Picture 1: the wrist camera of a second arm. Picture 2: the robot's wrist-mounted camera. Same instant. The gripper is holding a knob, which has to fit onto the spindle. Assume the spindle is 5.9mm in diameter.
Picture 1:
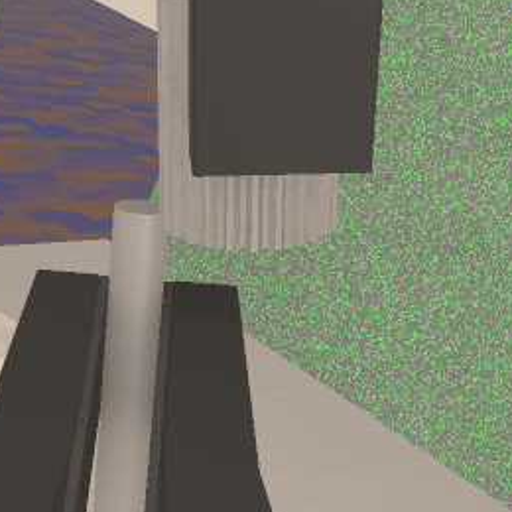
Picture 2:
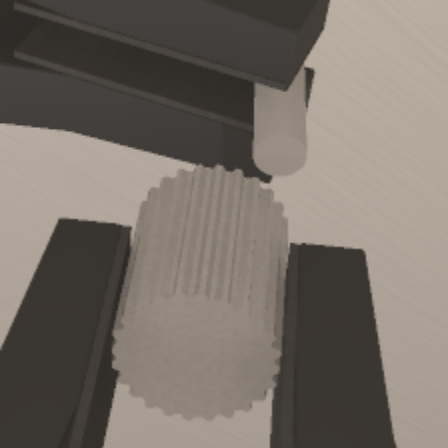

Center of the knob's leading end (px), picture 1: (247, 221)
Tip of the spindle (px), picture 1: (142, 206)
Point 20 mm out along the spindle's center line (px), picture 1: (157, 14)
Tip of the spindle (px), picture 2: (280, 155)
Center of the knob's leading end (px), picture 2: (212, 227)
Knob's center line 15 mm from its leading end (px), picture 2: (201, 310)
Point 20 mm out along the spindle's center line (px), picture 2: (280, 281)
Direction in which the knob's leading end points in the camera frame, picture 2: [0.11, -0.60, 0.80]
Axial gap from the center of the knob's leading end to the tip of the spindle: 1.0 mm
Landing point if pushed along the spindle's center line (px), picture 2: (213, 221)
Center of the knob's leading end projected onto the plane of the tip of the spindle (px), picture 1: (246, 231)
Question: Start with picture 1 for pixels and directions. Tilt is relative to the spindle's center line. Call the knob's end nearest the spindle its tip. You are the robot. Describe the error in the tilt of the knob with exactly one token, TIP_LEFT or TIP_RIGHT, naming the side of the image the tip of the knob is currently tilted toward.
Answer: TIP_RIGHT
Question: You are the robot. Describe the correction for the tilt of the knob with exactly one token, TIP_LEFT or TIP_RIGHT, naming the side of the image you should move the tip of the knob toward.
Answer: TIP_LEFT
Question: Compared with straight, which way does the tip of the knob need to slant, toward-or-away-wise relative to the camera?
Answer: Toward the camera
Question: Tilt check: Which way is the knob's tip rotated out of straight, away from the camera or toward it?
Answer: The tip is rotated 3° away from the camera.
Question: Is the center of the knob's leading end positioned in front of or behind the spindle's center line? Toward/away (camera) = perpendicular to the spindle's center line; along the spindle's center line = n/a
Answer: In front
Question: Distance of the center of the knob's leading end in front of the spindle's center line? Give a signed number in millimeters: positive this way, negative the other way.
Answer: 6.0
